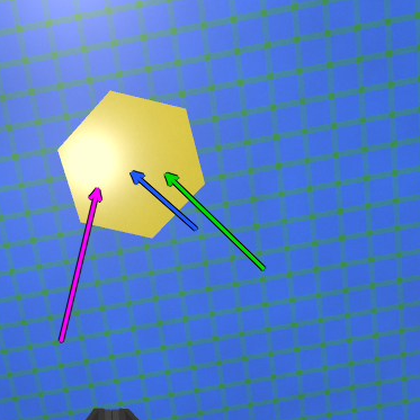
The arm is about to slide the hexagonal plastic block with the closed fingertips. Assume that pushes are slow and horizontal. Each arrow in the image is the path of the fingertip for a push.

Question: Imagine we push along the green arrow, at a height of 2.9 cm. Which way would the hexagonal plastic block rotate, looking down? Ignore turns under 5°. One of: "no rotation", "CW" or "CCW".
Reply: CCW
